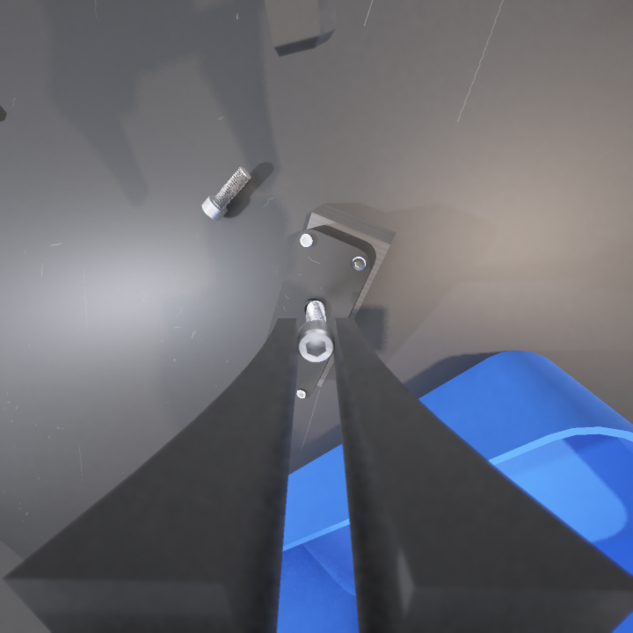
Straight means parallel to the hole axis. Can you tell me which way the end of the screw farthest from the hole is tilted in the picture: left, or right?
Right
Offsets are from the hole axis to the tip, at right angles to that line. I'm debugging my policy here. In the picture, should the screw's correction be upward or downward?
Downward
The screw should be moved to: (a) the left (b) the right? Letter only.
a
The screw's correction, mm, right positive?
-4.5 mm
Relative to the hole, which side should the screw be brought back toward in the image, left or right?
Left
